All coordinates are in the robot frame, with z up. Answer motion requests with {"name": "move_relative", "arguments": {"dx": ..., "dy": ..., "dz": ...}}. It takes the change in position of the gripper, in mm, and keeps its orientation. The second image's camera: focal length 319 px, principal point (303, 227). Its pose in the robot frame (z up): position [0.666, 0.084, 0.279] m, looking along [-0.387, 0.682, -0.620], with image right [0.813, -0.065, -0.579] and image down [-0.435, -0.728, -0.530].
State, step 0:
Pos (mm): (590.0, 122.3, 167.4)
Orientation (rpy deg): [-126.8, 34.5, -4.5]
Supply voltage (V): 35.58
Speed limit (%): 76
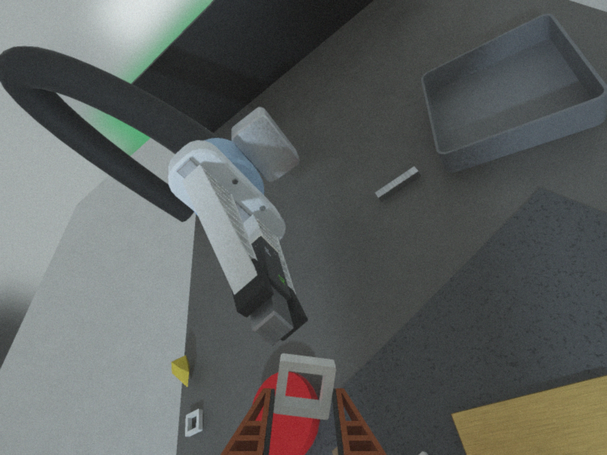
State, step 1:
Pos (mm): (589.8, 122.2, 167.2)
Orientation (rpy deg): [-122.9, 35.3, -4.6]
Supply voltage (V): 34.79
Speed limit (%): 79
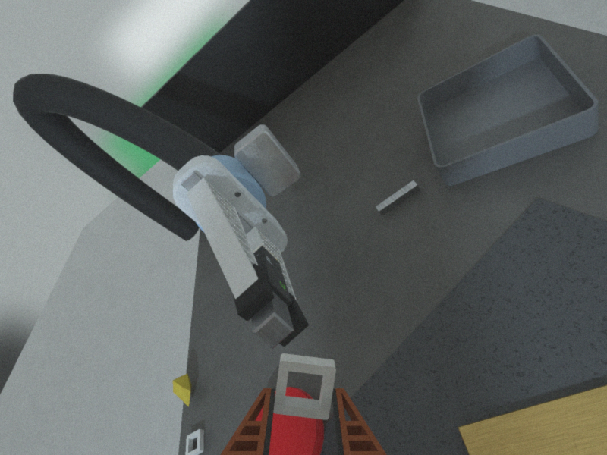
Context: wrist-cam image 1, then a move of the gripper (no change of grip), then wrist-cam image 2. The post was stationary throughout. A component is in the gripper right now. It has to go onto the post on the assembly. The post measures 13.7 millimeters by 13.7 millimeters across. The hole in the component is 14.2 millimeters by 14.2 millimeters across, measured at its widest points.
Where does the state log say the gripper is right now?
(589.8, 122.2, 167.2)

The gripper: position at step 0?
(590.0, 122.3, 167.4)

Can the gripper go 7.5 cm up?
{"name": "move_relative", "arguments": {"dx": 0.0, "dy": 0.0, "dz": 75.0}}
